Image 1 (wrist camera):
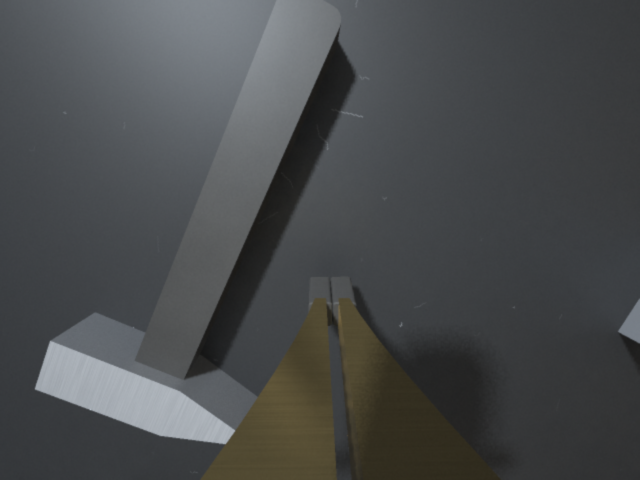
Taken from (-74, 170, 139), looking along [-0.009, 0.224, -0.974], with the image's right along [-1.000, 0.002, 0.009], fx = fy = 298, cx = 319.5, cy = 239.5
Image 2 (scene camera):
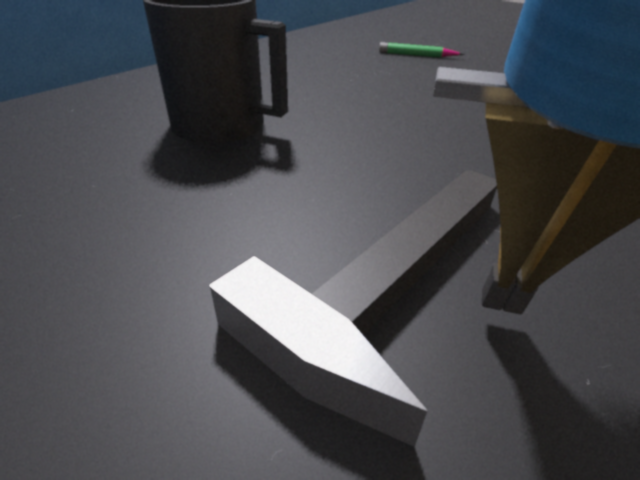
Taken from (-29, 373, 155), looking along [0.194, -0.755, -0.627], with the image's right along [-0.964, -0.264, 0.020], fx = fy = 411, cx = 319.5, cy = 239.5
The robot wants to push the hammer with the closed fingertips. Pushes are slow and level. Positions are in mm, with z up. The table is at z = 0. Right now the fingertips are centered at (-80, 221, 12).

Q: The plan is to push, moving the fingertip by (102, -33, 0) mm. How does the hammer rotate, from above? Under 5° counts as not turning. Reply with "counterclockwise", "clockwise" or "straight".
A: counterclockwise

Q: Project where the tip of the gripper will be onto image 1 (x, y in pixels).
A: (89, 216)

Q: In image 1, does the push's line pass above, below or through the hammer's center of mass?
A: Above it
